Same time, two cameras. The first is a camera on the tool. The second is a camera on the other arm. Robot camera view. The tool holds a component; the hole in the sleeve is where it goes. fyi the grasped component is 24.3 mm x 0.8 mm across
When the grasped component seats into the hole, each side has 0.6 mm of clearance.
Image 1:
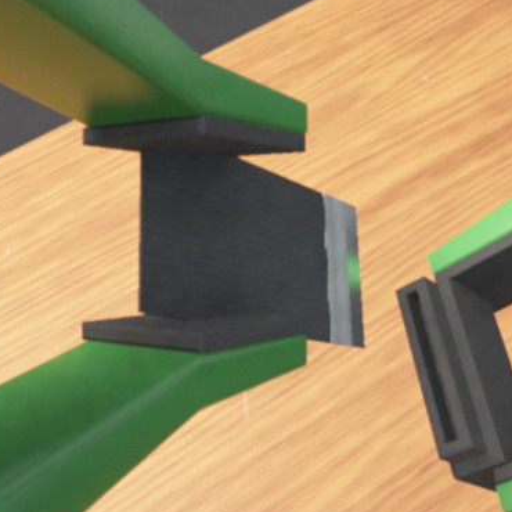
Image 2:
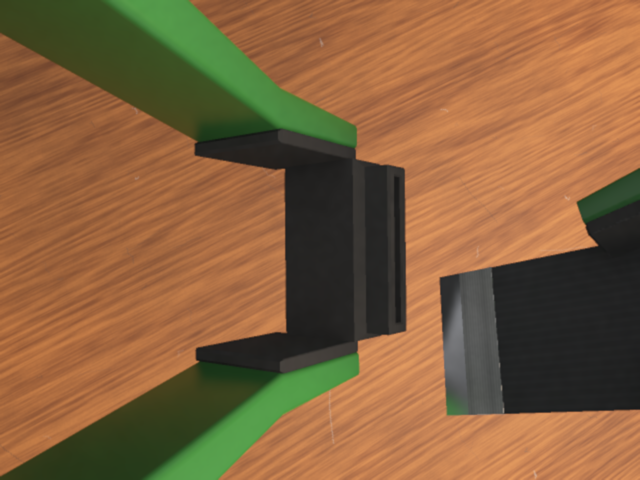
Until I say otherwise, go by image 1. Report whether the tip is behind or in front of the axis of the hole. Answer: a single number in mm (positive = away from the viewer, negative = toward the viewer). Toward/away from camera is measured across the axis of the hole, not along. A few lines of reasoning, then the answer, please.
Image 1: tip at [358, 276], hole at [429, 361]
Image 2: tip at [444, 343], hole at [398, 249]
Let g be the gap along the axis, d the offset away from image 1's camera, and s the offset downward in image 1
s ≈ -6.8 mm
In image 1 it looks 16.3 mm out along the axis: 0.55 g + 0.83 d + 0.04 s = 16.3
In image 2 it looks 7.7 mm out along the axis: 0.86 g + 0.34 d + 0.38 s = 7.7
Solving: g = 5.5 mm, d = 16.3 mm
Answer: 16.3

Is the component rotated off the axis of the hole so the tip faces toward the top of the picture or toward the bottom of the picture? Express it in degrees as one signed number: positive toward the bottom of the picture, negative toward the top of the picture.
-7

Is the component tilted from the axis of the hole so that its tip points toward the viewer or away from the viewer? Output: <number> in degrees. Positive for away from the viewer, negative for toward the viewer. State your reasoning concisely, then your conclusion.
If it were straight, the component would be seen about 41° from end-on
It's seen about 32° from end-on
Its rear end leans 41 - 32 = 9° toward the viewer, so its tip points away from the viewer
Answer: 9

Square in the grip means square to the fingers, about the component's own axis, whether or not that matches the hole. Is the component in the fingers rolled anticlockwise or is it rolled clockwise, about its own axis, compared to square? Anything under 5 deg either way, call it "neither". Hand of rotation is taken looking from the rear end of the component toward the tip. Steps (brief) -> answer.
Across its tip, its midline runs from [354, 208] to [362, 347]
Square in the fingers, that would run from [365, 206] to [351, 347]
So it's rolled about 11° anticlockwise
Answer: anticlockwise

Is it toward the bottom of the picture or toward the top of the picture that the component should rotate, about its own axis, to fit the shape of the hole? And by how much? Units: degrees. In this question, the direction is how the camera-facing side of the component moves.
17 deg up
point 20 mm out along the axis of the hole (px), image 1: [355, 325]
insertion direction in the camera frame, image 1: [0.67, 0.37, 0.65]
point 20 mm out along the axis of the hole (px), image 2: [512, 248]
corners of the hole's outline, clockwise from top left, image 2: [394, 175], [400, 176], [402, 322], [396, 323]
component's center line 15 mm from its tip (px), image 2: [527, 333]
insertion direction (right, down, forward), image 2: [-0.78, 0.02, 0.62]
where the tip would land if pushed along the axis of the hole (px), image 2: [416, 341]
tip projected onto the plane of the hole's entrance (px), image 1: [376, 286]

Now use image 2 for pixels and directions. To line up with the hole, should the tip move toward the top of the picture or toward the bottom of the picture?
up

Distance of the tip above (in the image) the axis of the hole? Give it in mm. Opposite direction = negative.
-16.0
